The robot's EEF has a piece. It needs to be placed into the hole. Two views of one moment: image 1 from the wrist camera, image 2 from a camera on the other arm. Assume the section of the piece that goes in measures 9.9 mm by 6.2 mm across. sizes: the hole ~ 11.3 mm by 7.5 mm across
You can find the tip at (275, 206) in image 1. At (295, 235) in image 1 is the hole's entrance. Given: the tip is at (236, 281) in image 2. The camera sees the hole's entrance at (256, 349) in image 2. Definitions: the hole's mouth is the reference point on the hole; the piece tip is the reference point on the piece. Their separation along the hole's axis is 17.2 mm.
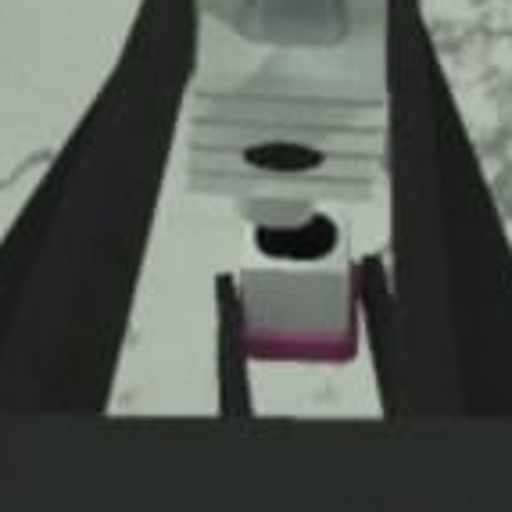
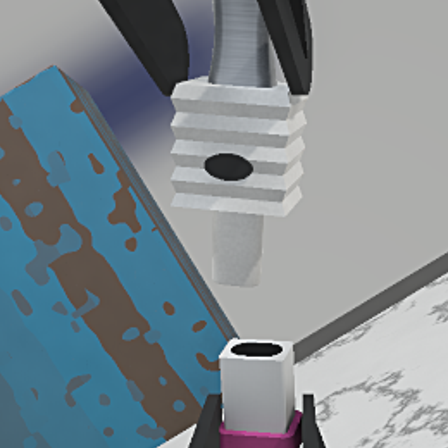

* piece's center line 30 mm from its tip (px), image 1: (289, 56)
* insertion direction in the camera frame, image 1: [-0.01, 0.63, 0.78]
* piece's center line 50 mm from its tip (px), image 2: (245, 13)
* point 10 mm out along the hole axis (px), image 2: (254, 305)
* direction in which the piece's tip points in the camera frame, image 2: [-0.06, 0.92, 0.39]
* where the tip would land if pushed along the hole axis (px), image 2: (241, 360)
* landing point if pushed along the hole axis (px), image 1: (279, 274)
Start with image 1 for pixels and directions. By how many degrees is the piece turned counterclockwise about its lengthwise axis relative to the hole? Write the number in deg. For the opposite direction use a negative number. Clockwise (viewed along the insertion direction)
2
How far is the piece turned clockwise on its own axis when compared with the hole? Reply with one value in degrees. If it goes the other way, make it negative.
-2
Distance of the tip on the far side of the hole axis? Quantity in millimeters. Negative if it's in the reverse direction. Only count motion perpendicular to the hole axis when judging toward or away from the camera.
-5.7
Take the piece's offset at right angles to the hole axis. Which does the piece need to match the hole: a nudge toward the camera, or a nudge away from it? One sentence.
It needs a nudge away from the camera.
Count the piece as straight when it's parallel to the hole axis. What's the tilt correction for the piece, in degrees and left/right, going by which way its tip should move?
5° right
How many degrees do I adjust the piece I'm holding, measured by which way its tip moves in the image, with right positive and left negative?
5°
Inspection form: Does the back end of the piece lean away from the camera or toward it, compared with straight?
The back end leans 3° away from the camera.
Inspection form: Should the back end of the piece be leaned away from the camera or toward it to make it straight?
The back end should be leaned 3° toward the camera.
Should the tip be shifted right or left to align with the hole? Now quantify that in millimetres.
right, 2.4 mm
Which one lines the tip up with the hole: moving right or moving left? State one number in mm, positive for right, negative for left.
2.4
